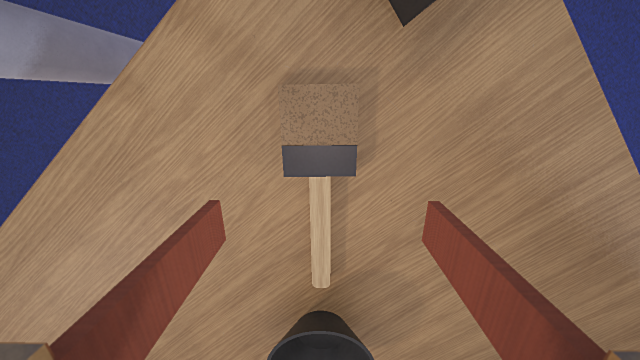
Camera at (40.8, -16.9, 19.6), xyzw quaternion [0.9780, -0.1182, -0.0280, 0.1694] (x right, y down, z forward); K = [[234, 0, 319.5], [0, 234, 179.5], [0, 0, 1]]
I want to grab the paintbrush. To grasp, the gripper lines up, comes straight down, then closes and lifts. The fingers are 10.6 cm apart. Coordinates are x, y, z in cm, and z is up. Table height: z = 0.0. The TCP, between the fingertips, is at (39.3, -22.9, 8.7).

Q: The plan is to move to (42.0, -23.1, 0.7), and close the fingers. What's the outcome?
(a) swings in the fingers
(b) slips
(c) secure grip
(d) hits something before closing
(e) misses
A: d

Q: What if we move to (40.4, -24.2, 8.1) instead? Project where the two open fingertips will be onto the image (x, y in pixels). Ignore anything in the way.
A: (254, 230) and (442, 231)

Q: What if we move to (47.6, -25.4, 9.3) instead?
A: (390, 236) and (603, 237)

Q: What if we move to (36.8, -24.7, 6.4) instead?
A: (212, 234) and (374, 235)

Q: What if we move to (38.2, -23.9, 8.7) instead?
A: (211, 240) and (405, 241)

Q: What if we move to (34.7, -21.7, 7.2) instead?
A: (153, 206) and (332, 206)

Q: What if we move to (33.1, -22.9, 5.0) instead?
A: (163, 211) and (313, 212)

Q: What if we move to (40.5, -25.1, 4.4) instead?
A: (273, 214) and (420, 214)

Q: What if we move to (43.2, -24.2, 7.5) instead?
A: (303, 216) and (488, 217)
